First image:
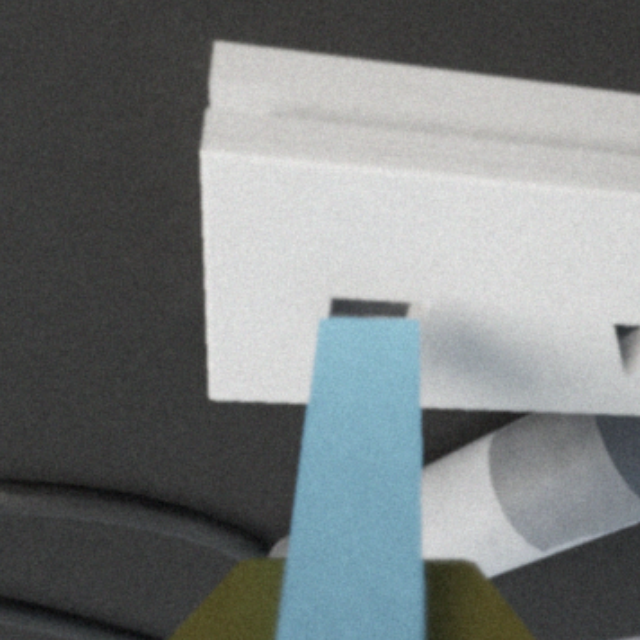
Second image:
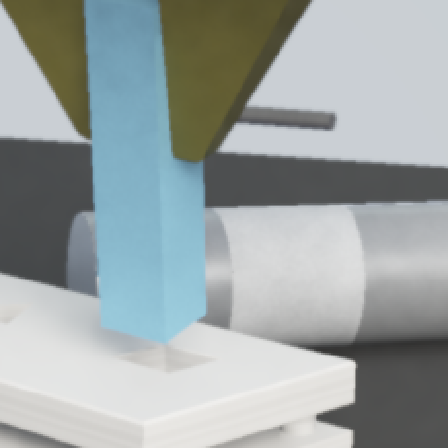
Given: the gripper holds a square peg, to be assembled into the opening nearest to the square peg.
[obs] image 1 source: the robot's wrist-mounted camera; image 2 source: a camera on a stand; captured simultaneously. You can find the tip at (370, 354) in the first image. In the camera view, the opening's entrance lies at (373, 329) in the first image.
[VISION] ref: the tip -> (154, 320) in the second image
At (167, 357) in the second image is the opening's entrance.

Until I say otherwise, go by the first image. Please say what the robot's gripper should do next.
Swing the square peg's tail end 4.0° right and 12.3° farther from the camera, pivoting on its tip. Roll it 10.1° clockwise, as seen from its tail end. Shift the square peg 4.4 mm farther from the camera. Then guide it straight in.
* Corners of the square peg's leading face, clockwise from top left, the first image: (318, 318), (419, 319), (418, 388), (325, 387)
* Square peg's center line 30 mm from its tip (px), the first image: (356, 610)
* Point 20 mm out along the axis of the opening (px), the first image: (381, 484)
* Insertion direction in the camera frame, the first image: [-0.07, -0.82, 0.57]
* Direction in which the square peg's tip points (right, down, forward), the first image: [-0.01, -0.68, 0.73]
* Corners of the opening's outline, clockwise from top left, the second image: (112, 357), (165, 343), (221, 358), (169, 372)
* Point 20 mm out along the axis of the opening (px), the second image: (170, 220)
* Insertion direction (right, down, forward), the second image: [0.00, 0.96, 0.27]
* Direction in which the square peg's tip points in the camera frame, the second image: [0.07, 0.88, 0.47]
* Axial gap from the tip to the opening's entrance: 6.5 mm
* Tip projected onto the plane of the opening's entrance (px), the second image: (153, 364)
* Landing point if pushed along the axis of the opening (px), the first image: (368, 307)
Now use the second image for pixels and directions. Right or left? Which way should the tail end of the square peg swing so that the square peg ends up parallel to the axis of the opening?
Right
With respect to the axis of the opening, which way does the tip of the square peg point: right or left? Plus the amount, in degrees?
Right, 3.2°
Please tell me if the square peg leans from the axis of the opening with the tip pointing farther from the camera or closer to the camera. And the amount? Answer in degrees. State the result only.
Farther, 12.5°
